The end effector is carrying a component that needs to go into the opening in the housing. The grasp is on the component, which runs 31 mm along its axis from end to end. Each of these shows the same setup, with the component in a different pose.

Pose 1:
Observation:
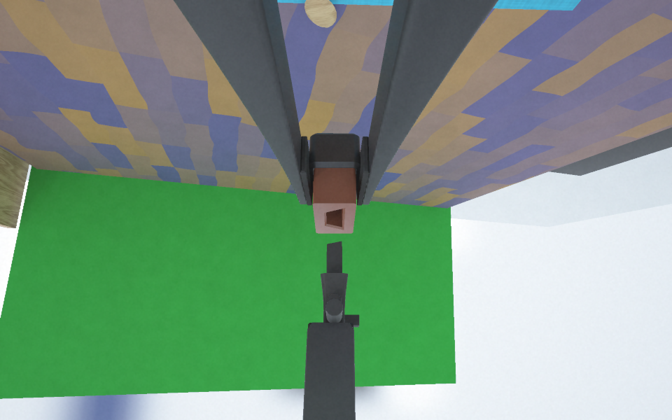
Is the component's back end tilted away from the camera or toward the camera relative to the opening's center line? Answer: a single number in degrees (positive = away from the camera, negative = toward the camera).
-0.5
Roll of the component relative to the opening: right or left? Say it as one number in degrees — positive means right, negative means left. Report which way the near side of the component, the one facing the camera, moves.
0.0
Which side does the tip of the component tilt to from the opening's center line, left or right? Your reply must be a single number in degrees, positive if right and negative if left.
-0.1
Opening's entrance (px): [334, 219]

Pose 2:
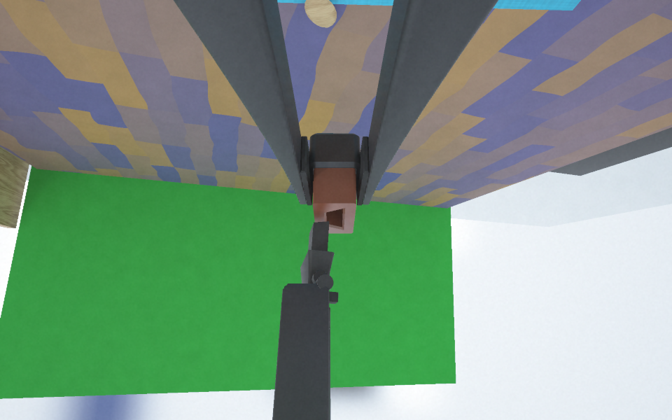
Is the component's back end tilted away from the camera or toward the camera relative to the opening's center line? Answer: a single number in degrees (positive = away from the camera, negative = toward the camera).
1.7
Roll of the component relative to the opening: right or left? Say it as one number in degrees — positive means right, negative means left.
10.8
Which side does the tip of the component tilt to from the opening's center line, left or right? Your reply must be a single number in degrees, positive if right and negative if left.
2.5
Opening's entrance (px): [334, 219]
